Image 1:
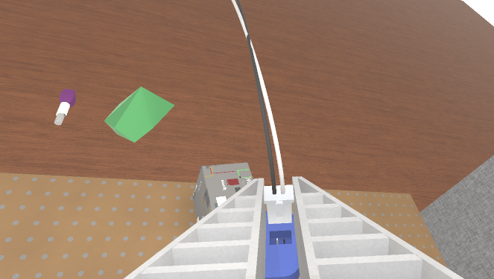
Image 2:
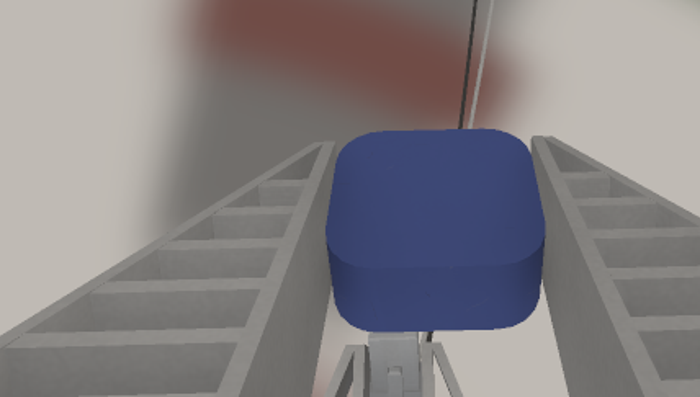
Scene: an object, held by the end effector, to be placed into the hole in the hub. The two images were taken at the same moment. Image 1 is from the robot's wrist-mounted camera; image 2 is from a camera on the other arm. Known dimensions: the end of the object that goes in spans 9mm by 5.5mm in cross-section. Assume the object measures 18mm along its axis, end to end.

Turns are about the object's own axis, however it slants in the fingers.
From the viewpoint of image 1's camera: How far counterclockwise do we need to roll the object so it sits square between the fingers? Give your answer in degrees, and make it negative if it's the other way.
0
